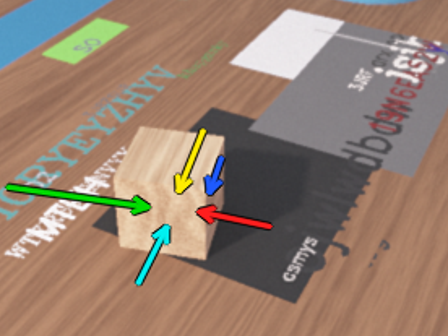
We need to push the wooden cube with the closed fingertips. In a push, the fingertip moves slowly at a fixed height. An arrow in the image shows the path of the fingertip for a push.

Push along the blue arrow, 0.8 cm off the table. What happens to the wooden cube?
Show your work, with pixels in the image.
The push goes from (221, 158) to (209, 192).
In the image, it goes mostly down.
The center of mass is at (172, 191). Projected to the push's height, it's at (172, 208).
The push's line passes right of the center of mass.
Pushing down, right of the center of mass, turns it clockwise.
Answer: It slides, and turns clockwise by about 30° (seen from above).
